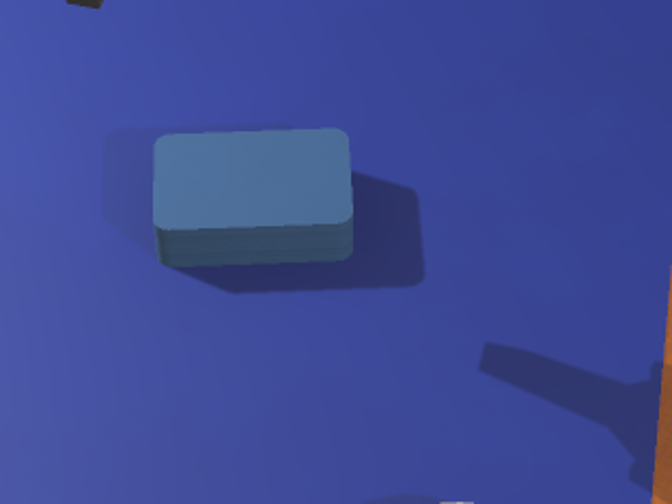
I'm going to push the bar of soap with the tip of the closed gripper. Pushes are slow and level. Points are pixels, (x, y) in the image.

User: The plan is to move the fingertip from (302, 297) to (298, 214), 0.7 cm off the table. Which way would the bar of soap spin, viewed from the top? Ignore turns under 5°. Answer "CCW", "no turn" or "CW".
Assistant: CCW
